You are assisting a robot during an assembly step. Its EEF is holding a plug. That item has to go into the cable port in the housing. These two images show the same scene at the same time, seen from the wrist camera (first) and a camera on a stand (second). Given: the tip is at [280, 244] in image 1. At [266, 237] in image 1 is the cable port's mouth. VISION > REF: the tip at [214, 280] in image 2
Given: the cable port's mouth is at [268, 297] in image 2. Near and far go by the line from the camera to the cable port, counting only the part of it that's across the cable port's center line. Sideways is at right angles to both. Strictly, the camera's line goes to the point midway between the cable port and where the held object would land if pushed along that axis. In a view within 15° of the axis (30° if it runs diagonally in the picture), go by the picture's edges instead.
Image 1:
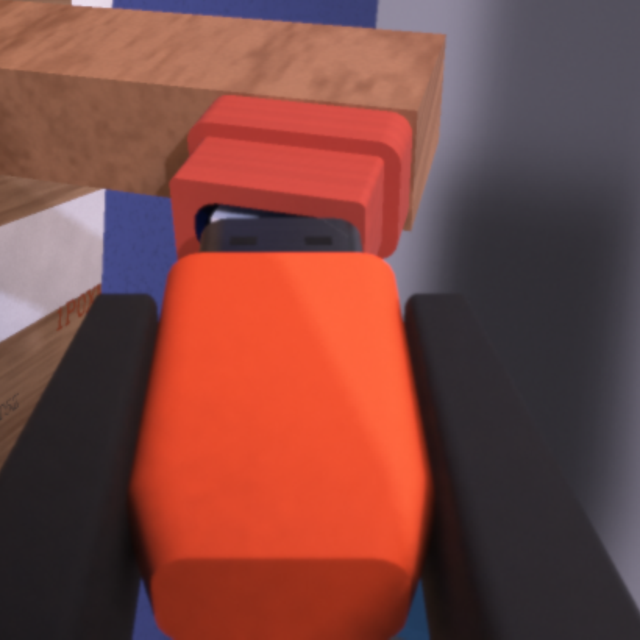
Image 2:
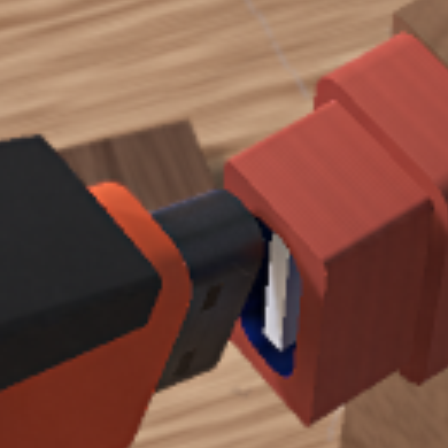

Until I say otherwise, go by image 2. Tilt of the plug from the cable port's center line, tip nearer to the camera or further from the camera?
Further
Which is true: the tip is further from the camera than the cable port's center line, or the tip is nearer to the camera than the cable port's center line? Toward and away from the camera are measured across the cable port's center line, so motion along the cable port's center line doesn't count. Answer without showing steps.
Nearer
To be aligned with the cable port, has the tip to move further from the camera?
Yes
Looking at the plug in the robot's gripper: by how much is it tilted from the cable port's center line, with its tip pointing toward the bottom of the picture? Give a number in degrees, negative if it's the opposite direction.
+8
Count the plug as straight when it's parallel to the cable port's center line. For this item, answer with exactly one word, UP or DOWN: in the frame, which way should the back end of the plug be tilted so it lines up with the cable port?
DOWN
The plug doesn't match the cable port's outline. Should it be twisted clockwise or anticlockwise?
anticlockwise
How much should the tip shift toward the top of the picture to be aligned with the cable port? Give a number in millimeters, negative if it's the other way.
-3
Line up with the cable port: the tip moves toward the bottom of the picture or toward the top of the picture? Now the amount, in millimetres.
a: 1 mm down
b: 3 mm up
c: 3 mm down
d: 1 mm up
c
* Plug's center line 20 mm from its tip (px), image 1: [280, 374]
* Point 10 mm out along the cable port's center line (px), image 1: [237, 289]
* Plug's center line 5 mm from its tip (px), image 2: [165, 299]
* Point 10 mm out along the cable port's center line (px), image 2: [165, 359]
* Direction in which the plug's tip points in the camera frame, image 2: [0.73, -0.21, 0.64]
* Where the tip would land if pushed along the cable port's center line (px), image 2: [253, 257]
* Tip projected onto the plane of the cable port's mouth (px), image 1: [290, 225]
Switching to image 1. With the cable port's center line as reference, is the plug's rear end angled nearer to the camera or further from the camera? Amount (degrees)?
7 degrees nearer
